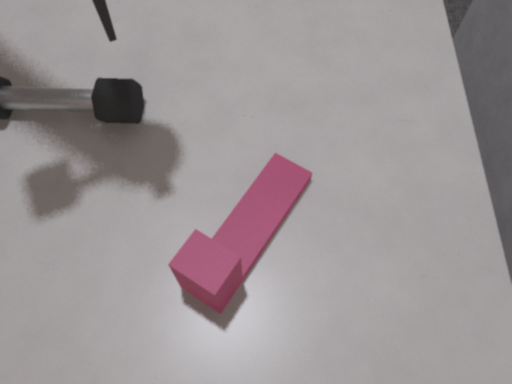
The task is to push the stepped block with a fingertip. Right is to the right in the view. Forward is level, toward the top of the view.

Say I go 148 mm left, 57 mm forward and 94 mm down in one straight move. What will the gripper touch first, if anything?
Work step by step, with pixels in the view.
Path of the gripper's tip: [112, 39] to [8, 67]
Height above the table: 122 mm to 28 mm
Nothing is in the way.
Answer: Nothing
